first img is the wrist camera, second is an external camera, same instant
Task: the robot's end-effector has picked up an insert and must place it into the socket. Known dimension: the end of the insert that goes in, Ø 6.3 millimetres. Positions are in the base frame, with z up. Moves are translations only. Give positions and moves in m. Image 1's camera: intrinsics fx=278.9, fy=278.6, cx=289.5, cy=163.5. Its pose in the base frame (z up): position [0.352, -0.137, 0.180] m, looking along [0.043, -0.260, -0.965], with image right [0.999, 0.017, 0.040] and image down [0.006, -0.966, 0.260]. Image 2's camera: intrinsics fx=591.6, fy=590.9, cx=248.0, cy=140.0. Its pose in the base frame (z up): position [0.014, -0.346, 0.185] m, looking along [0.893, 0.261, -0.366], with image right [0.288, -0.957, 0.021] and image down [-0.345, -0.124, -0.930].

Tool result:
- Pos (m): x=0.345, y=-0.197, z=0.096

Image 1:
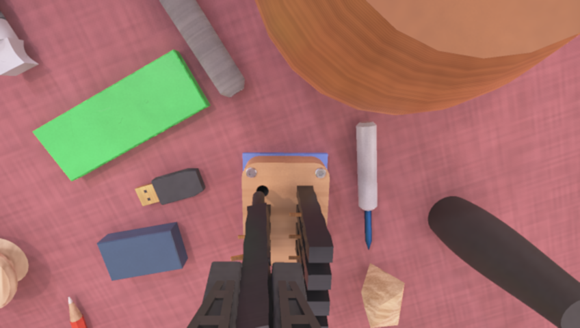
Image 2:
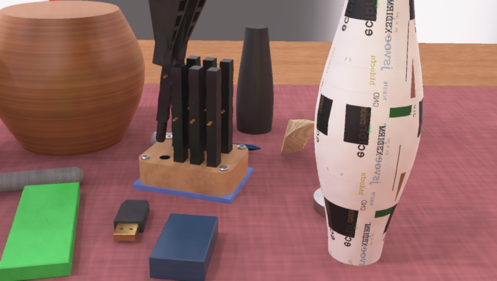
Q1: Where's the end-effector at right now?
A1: x=0.345, y=-0.197, z=0.096

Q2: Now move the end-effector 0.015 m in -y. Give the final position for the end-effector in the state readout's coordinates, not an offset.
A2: x=0.345, y=-0.212, z=0.096
